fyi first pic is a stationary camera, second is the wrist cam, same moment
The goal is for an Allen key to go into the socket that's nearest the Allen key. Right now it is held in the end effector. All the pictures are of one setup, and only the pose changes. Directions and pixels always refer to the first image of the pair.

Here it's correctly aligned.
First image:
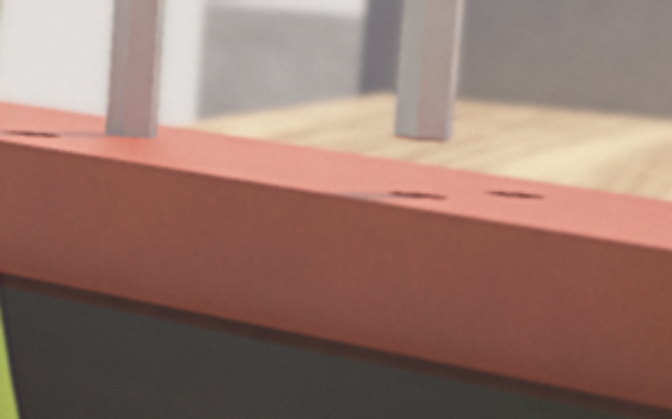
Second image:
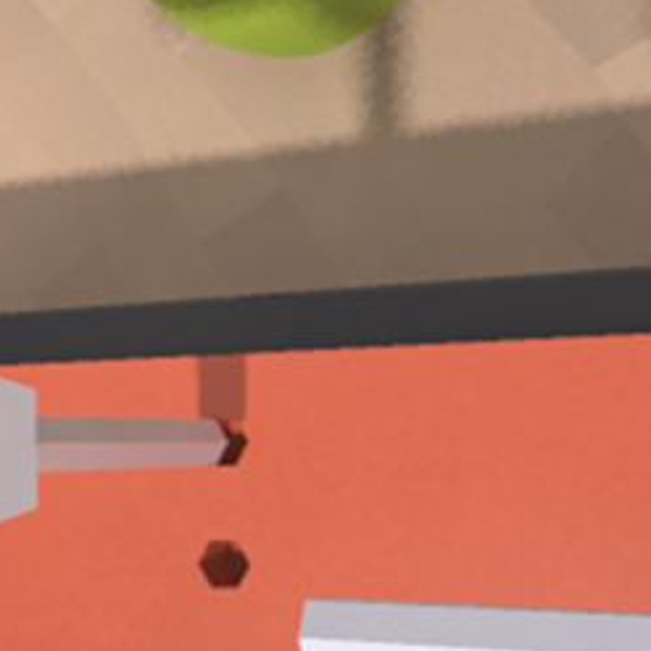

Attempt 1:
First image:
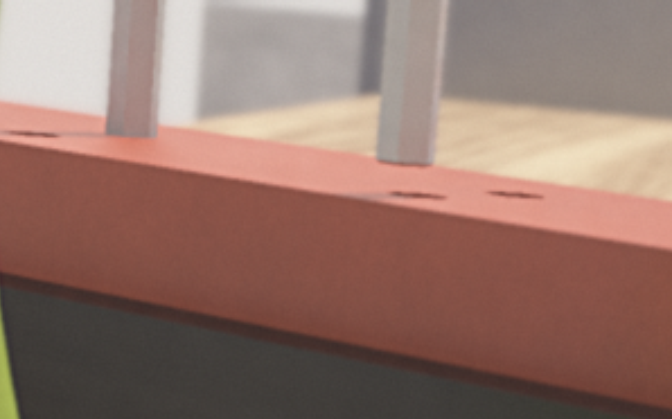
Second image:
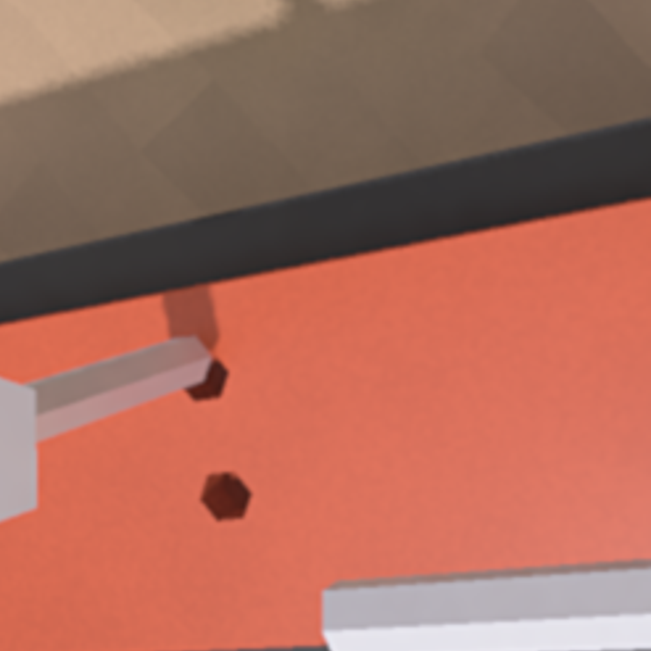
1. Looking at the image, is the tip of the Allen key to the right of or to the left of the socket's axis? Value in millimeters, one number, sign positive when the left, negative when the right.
1.2
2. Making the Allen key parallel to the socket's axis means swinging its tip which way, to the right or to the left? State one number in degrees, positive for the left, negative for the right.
0
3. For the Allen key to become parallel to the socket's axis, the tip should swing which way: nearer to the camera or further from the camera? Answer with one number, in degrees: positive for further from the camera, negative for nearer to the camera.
0
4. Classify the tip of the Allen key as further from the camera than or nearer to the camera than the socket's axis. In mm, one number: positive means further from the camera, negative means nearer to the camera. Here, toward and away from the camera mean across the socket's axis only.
-1.4
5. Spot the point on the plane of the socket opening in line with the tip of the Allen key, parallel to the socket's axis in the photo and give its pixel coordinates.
(402, 195)
